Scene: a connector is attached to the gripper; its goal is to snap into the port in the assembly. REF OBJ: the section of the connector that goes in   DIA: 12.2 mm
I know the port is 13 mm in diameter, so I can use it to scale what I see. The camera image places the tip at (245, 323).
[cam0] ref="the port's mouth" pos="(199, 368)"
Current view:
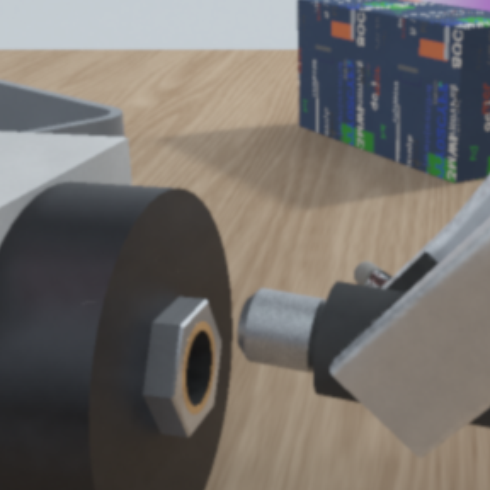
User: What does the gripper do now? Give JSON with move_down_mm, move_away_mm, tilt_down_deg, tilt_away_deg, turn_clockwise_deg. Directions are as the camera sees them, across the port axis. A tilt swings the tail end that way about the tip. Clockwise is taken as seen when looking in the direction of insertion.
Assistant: {"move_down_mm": 8.2, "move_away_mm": 3.5, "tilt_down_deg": -5, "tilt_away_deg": -2, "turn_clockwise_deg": 0}
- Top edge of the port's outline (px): (203, 329)
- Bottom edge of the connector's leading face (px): (241, 348)
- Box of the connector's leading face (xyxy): [237, 297, 253, 348]
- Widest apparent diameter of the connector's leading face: 52 px
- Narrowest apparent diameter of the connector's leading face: 14 px
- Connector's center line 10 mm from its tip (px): (304, 333)
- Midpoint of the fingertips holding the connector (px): (396, 370)
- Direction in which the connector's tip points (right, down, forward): [-0.96, -0.18, 0.21]
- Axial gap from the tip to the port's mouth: 8.5 mm
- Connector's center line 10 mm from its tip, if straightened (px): (304, 328)
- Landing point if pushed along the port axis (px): (196, 318)
